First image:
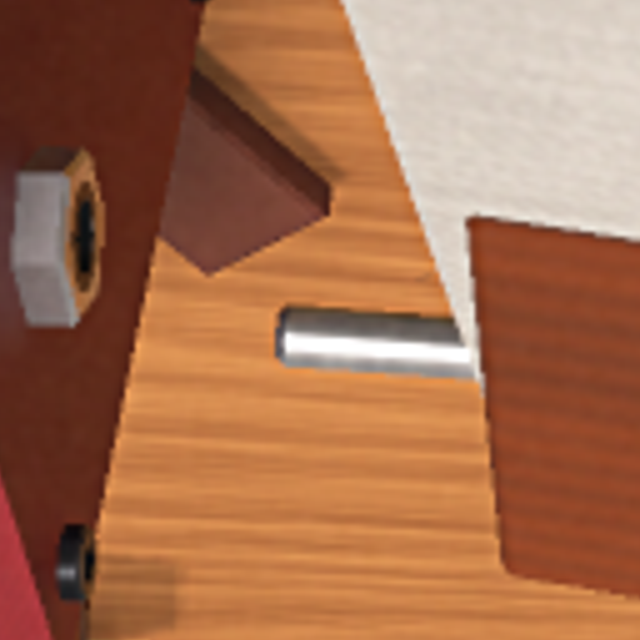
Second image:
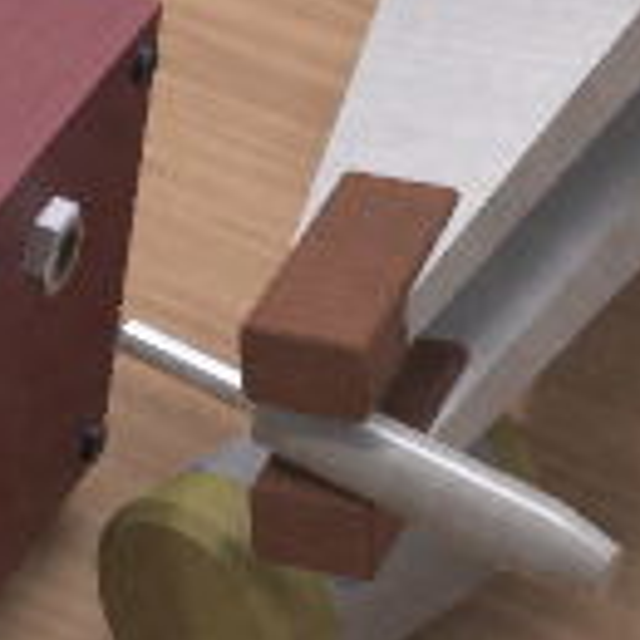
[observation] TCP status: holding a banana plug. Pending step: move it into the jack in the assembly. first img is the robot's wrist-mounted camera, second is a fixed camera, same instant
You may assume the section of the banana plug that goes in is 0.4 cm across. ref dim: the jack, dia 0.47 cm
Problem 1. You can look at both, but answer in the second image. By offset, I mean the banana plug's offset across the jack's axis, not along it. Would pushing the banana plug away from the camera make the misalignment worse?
No
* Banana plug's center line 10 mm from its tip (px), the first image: (434, 346)
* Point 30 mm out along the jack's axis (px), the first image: (577, 250)
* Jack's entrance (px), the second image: (66, 253)
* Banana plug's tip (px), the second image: (122, 331)
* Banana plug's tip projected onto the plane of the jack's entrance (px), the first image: (109, 330)
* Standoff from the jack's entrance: 10.7 mm
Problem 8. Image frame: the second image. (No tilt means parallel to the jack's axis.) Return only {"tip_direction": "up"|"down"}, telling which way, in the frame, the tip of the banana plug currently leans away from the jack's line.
{"tip_direction": "up"}
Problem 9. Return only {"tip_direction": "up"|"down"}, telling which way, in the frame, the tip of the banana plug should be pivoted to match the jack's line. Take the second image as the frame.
{"tip_direction": "down"}
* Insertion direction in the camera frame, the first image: [-1.00, -0.03, -0.01]
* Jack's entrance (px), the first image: (84, 236)
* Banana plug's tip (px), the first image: (276, 334)
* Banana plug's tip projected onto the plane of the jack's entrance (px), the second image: (32, 298)
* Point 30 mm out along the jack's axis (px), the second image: (323, 346)
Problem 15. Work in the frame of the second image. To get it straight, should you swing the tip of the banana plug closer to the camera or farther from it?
closer
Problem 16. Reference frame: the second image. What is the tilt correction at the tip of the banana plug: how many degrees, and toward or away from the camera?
3.9° toward the camera
